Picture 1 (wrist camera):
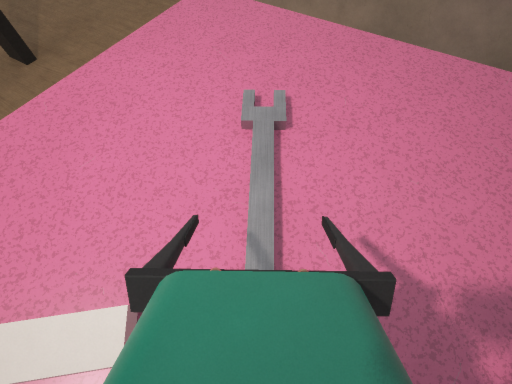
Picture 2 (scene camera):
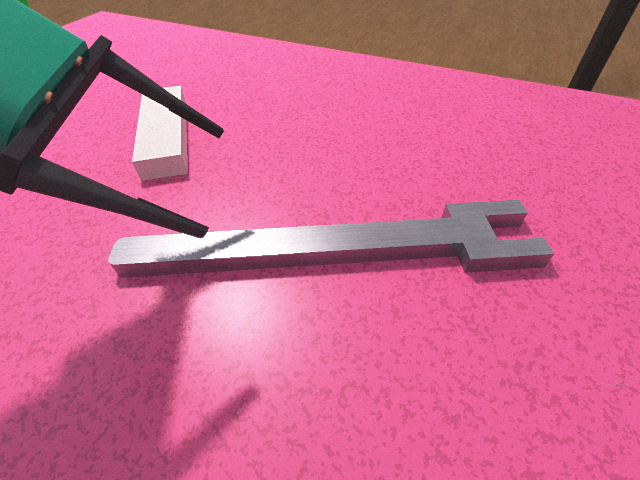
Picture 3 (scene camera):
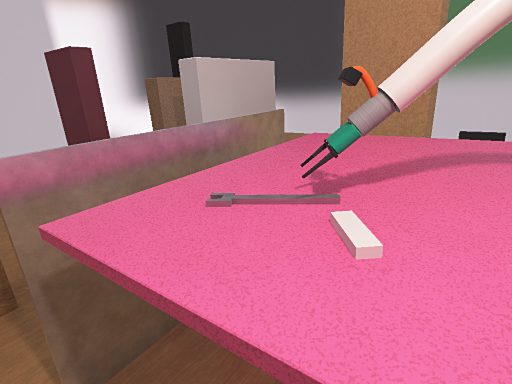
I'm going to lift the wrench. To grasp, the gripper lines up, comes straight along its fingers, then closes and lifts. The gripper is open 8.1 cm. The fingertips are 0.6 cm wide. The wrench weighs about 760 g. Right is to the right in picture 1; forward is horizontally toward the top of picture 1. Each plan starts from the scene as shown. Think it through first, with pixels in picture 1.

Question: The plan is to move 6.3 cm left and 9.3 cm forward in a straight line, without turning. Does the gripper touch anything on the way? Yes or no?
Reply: Path of the gripper's tip: (260, 219) to (183, 119)
Height above the table: 6.7 cm to 6.7 cm
Nothing is in the way.
Answer: No

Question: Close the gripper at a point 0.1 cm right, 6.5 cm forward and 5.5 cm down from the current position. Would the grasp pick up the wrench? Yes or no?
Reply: Open fingertips: (218, 182) and (302, 182)
Their height above the table: 1.2 cm
Way in: clear.
The fingers overlap it by 0.6 cm from their tips.
Width at the pads: 2.3 cm
Once gripped, the pads press on it head-on.
Weight: about 760 g
Center of mass: (262, 178)
The pads can hold that.
Answer: Yes
